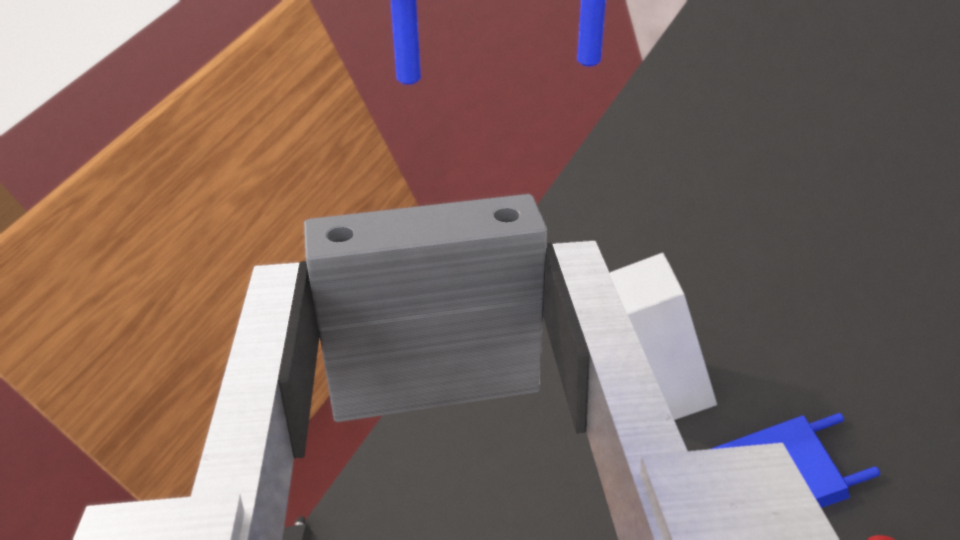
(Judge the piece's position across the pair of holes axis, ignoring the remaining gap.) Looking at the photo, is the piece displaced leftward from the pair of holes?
No
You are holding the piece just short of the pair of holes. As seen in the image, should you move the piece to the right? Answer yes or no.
No
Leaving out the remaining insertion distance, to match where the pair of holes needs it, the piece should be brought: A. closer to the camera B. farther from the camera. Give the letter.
A
